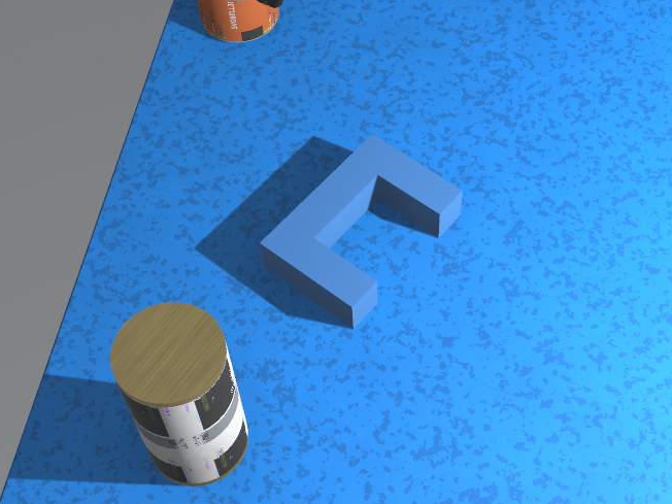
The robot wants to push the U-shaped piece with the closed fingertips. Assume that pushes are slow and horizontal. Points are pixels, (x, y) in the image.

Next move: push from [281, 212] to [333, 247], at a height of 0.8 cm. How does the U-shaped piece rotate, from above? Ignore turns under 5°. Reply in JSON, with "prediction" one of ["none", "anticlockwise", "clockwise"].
{"prediction": "anticlockwise"}

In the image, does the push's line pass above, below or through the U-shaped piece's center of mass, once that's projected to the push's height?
Below it

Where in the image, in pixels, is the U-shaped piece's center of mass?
[354, 222]

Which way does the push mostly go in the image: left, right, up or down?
right
